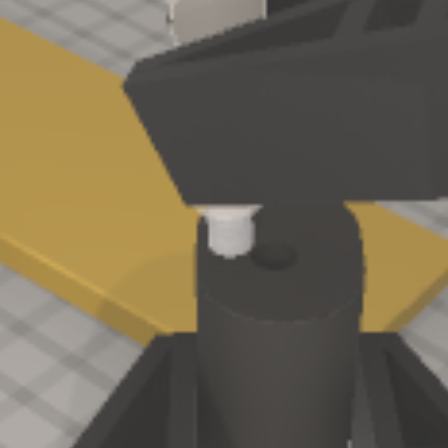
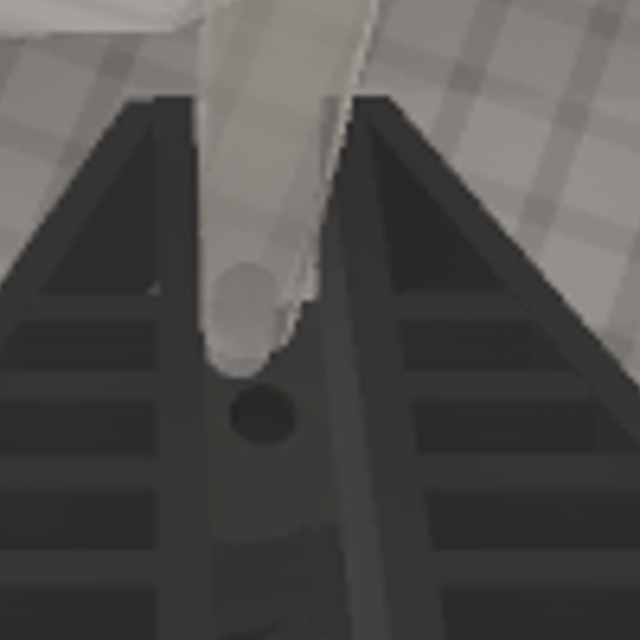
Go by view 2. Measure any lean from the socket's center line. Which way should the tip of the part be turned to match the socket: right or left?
Right
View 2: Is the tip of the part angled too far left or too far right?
Too far left
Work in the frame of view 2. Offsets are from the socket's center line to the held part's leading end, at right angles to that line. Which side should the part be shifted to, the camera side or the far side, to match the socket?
The camera side, 3.7 mm.
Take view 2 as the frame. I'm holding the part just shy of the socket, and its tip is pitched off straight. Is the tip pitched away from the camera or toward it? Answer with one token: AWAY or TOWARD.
TOWARD
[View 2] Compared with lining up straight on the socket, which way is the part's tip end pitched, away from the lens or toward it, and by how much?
Toward the lens, 4°
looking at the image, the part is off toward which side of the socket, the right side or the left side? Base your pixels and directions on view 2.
the left side
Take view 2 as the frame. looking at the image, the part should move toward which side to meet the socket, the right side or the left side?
the right side
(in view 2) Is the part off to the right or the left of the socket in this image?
The left
